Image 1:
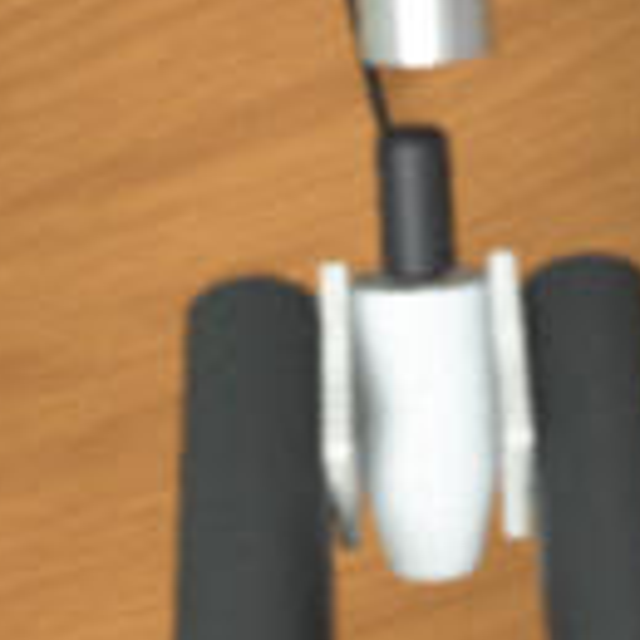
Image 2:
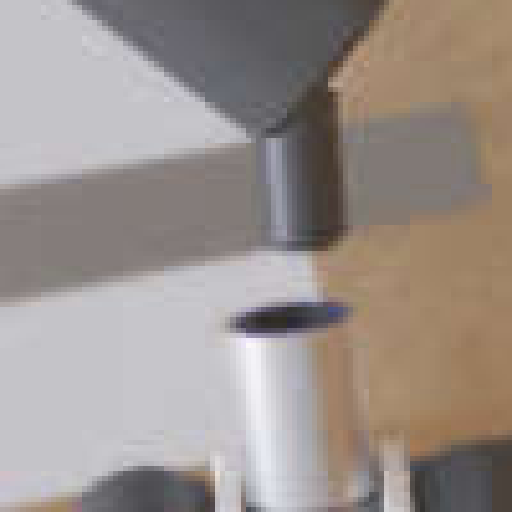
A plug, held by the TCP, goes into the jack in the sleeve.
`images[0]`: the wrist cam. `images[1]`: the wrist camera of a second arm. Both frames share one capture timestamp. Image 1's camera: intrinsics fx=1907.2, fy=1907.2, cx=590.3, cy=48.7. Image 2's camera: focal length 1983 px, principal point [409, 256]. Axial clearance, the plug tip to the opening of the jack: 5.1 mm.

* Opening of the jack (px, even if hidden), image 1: [429, 56]
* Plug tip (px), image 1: [411, 126]
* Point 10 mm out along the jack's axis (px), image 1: [437, 197]
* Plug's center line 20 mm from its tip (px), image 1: [426, 399]
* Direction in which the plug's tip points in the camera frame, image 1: [-0.04, -0.99, -0.11]
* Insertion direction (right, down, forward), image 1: [-0.05, -1.00, -0.08]
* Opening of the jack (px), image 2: [291, 317]
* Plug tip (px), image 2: [306, 246]
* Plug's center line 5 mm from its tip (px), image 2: [300, 172]
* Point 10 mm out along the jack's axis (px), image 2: [273, 172]
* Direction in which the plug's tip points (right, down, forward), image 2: [0.07, 0.97, 0.23]
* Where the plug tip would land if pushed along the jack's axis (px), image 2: [315, 320]
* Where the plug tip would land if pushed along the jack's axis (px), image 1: [407, 56]
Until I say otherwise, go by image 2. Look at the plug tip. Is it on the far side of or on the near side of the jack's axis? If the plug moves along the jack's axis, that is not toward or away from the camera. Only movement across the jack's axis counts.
Near side
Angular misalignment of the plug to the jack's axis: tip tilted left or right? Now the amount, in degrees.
1.8 degrees left
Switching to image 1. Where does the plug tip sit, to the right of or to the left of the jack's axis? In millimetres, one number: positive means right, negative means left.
-1.5
